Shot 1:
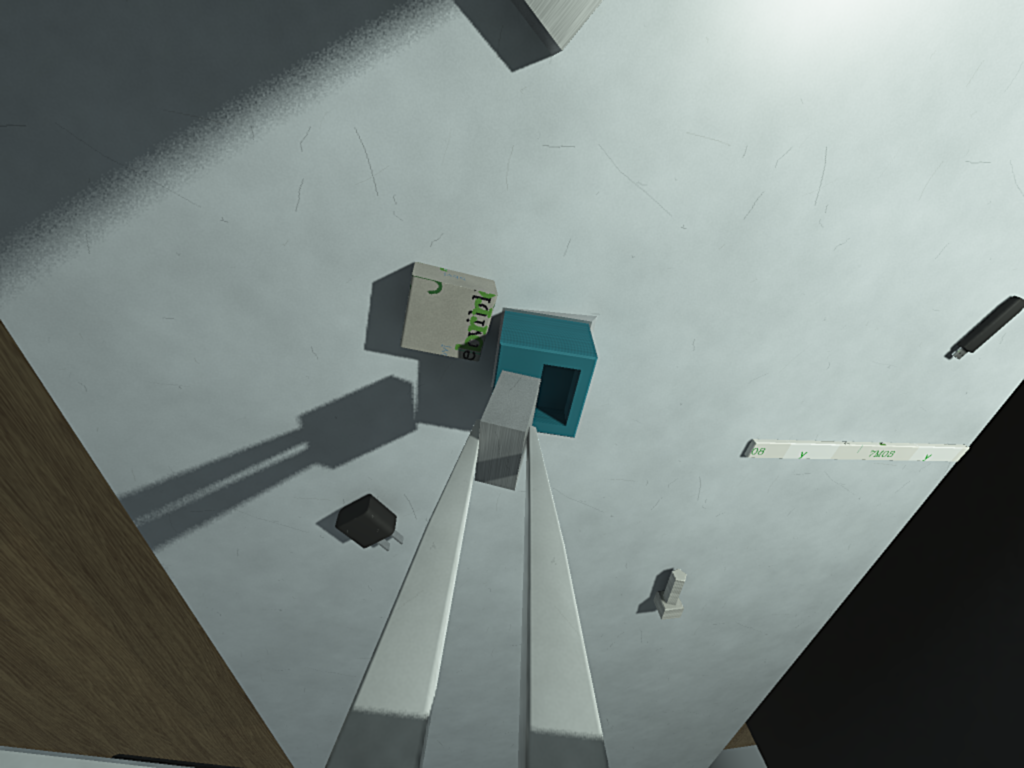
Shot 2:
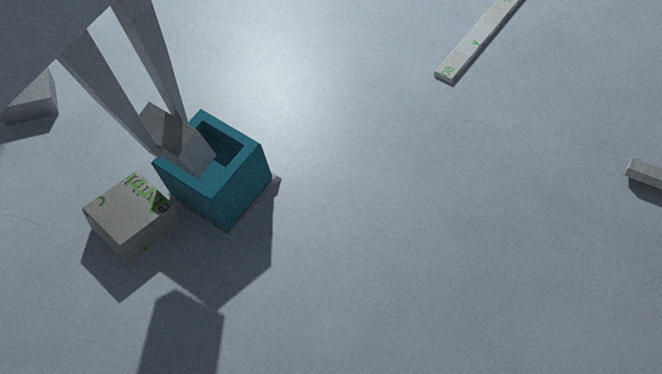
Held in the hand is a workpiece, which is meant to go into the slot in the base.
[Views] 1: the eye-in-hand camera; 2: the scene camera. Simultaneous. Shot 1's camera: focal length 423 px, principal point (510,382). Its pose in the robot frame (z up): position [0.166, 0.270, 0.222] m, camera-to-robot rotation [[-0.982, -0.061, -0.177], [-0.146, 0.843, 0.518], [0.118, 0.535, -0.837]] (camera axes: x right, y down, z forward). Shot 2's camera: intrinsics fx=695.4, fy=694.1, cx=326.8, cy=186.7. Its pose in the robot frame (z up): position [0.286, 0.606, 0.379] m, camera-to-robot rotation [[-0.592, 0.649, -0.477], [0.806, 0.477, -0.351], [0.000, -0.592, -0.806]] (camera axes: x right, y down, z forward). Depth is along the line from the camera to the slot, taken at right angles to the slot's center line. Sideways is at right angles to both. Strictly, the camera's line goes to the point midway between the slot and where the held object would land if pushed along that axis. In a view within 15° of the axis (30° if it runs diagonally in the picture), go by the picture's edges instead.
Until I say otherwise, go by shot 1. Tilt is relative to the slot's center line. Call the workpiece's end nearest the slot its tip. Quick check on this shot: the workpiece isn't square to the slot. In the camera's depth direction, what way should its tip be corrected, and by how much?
Away from the camera, 3°

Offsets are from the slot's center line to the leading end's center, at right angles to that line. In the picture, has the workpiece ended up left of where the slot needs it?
Yes

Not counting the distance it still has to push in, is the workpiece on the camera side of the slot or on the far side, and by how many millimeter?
On the camera side, 5 mm.

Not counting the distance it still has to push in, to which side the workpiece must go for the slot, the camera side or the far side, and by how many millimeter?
To the far side, 5 mm.

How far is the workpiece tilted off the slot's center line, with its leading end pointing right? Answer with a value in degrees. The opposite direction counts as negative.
10

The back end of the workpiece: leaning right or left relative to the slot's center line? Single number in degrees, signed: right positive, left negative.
-10

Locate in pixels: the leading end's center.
(516,403)

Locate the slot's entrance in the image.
(555,396)

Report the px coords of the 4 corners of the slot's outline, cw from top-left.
(543,364), (581,369), (565,426), (531,421)

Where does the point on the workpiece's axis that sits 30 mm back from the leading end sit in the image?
(502,445)

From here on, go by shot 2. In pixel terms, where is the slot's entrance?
(213,143)

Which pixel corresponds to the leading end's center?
(185,153)

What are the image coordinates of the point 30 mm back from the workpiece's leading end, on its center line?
(167,133)

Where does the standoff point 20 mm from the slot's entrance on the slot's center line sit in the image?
(205,125)

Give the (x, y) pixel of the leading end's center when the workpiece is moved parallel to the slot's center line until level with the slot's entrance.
(191,165)

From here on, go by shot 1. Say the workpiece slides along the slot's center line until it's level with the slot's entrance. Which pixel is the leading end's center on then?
(517,388)
